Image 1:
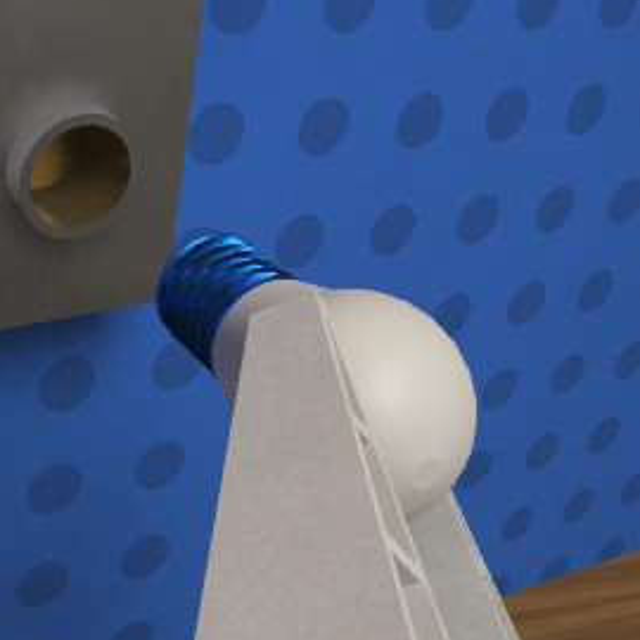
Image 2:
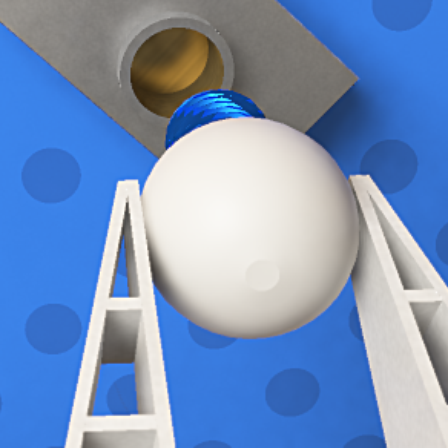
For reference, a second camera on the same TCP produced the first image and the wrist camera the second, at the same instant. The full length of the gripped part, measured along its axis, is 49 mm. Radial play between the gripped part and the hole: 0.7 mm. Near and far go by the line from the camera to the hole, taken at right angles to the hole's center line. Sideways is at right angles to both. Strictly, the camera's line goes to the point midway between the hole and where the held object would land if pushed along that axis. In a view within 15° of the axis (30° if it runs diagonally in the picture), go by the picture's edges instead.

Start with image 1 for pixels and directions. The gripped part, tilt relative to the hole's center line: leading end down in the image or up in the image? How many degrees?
Down, 1°
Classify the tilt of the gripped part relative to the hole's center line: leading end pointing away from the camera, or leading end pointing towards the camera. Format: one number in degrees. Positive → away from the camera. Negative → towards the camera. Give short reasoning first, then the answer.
If it were straight, the gripped part would be seen about 44° from end-on
It's seen about 39° from end-on
Its rear end leans 44 - 39 = 5° towards the camera, so its leading end points away from the camera
Answer: 5
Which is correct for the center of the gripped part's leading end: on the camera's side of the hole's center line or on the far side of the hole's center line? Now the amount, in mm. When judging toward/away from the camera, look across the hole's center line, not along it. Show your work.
Image 1: leading end at (206, 285), hole at (81, 177)
Image 2: leading end at (216, 137), hole at (177, 73)
Let g be the gap along the axis, d the offset away from image 1's camera, and s the offset downward in image 1
s ≈ -0.2 mm
In image 1 it looks 23.0 mm out along the axis: 0.58 g + 0.81 d = 23.0
In image 2 it looks 0.6 mm across the axis (right is positive): 0.91 d - 0.41 s = 0.6
Solving: g = 38.9 mm, d = 0.6 mm
Answer: Far side, 0.6 mm
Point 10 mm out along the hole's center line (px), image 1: (109, 201)
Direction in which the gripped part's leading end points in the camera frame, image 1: [-0.44, -0.38, 0.81]
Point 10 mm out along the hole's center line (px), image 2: (185, 88)
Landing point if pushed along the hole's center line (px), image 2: (179, 72)
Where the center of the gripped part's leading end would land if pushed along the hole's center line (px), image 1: (84, 178)
